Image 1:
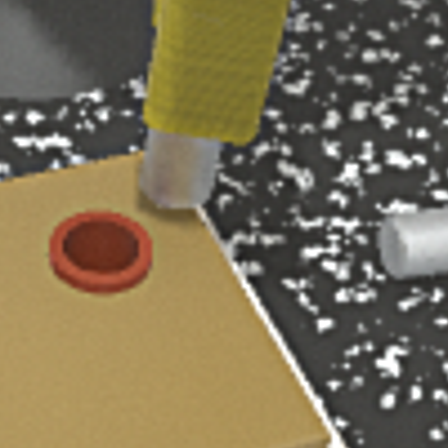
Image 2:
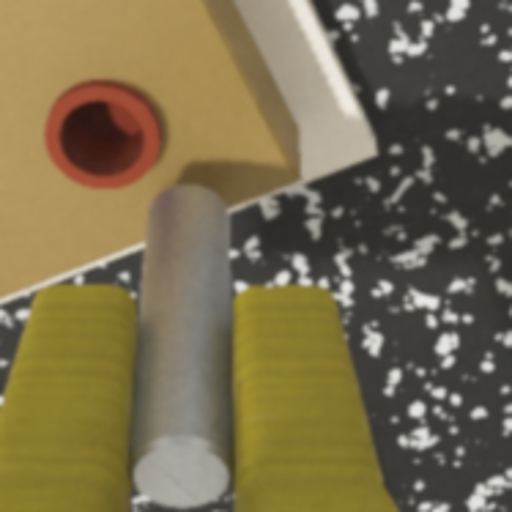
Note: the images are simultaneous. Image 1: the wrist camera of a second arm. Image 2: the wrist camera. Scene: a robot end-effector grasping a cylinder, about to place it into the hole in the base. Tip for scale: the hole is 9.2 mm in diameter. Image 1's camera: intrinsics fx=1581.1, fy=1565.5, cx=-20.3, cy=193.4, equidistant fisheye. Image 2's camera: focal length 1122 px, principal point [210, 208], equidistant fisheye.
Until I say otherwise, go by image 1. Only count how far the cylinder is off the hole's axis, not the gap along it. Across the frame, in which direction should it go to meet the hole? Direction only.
left
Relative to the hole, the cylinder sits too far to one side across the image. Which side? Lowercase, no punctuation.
right
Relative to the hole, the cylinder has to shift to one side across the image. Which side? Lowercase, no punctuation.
left
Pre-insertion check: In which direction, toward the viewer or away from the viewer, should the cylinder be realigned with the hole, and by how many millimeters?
Toward the viewer, 9.4 mm
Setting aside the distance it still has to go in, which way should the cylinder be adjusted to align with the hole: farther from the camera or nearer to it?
Nearer
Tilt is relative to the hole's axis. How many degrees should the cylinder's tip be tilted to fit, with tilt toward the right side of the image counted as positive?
4°
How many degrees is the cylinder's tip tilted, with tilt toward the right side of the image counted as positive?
-4°
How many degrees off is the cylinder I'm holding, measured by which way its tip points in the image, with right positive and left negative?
-4°
